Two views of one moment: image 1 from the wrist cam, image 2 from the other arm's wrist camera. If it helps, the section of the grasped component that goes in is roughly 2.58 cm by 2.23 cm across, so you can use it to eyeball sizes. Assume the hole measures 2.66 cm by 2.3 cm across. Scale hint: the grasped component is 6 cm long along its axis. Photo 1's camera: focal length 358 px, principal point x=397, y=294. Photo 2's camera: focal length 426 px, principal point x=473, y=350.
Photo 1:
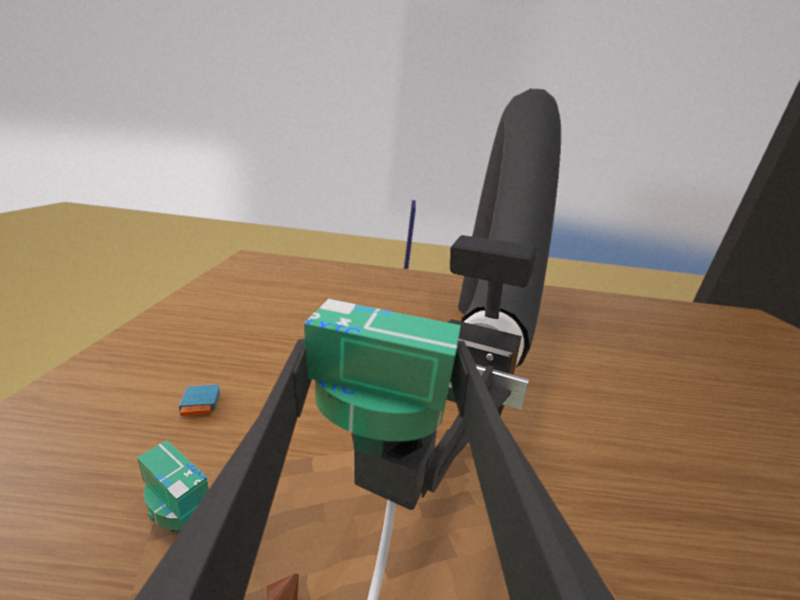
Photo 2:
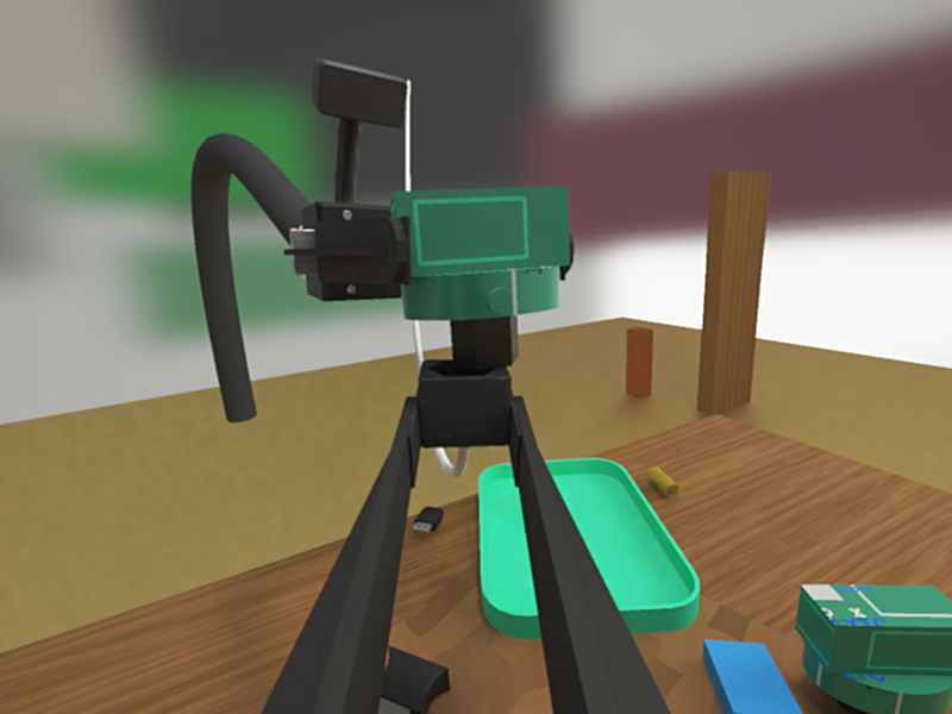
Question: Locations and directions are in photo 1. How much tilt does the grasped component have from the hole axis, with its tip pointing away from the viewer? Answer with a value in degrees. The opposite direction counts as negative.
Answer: 2
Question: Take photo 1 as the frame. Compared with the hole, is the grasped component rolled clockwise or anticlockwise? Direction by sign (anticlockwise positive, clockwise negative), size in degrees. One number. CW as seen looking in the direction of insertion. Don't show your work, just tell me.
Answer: 11
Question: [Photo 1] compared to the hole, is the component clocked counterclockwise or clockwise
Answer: counterclockwise
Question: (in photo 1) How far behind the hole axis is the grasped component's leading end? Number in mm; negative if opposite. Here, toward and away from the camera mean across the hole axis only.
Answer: -0.6
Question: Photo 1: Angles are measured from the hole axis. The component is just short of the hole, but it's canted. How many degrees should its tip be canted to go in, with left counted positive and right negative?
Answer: -3°
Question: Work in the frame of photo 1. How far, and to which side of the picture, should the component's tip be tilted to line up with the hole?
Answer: 3° to the right
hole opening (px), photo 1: x=396, y=436
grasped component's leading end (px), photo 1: x=375, y=435
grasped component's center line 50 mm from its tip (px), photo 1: x=383, y=345
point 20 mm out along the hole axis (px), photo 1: x=398, y=402
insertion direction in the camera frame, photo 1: [-0.04, 0.92, 0.39]
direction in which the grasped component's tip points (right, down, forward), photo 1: [-0.09, 0.90, 0.42]
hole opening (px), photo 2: x=463, y=367
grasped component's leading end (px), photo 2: x=486, y=361
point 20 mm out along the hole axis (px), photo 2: x=463, y=313
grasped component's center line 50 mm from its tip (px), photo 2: x=478, y=223
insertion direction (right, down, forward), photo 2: [0.01, 0.98, 0.22]
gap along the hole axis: 0.8 mm
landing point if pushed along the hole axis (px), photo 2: x=486, y=364
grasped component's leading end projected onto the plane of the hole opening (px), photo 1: x=375, y=436
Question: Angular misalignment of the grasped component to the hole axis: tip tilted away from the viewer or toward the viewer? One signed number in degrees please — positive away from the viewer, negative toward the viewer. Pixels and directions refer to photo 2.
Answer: 0
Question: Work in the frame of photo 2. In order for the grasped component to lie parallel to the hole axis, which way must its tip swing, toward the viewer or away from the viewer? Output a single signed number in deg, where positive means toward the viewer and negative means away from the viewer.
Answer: 0
